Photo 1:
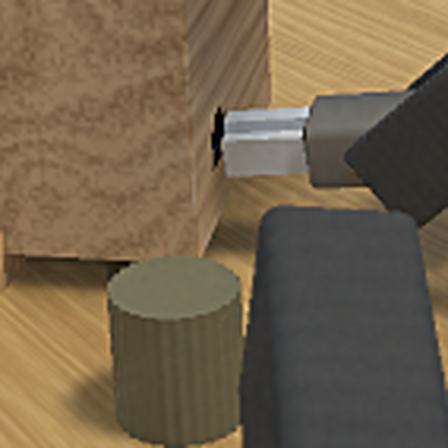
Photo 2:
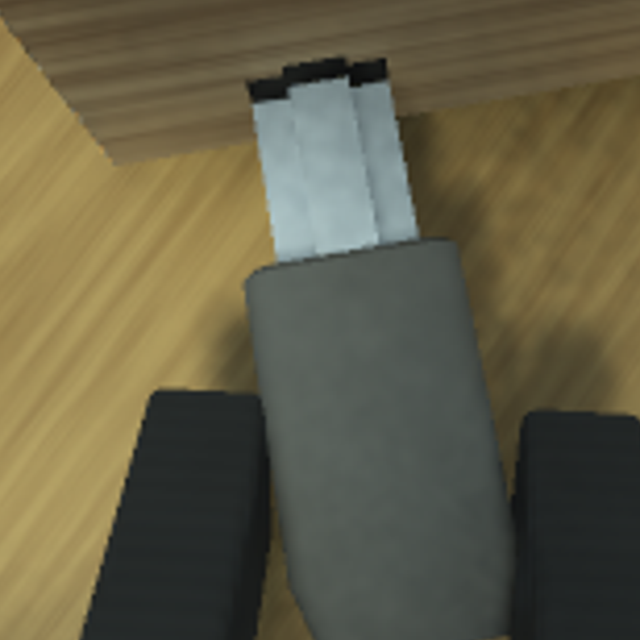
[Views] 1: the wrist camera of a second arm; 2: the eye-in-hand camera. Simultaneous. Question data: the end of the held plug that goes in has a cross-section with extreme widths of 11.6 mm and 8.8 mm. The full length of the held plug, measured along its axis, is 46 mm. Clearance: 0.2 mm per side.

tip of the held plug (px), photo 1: (229, 145)
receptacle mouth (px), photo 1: (219, 140)
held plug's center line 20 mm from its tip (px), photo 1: (341, 140)
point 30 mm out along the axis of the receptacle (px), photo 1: (390, 147)
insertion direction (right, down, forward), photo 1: [-0.96, -0.01, 0.28]
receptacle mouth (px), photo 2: (318, 83)
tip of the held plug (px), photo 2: (322, 106)
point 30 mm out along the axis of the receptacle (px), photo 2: (379, 429)
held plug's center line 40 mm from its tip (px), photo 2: (405, 575)
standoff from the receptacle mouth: 2 mm
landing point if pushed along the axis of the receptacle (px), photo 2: (319, 87)
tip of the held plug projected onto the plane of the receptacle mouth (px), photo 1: (219, 145)

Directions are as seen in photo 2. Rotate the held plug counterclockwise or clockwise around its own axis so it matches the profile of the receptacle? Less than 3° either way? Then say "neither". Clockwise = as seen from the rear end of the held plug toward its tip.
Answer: neither

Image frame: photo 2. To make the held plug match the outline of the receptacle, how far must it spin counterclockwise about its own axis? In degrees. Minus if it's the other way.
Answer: 0

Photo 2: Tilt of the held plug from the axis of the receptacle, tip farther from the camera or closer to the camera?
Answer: farther

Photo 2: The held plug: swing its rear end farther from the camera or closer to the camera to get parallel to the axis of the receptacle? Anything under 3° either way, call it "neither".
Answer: farther

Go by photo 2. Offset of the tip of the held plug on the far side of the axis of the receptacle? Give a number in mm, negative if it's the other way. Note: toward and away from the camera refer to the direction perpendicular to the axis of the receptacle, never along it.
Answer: 1

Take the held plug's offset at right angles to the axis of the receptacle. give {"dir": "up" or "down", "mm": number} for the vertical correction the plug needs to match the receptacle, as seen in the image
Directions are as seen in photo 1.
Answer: {"dir": "up", "mm": 1}

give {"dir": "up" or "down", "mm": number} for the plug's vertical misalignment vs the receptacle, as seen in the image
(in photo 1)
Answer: {"dir": "down", "mm": 1}
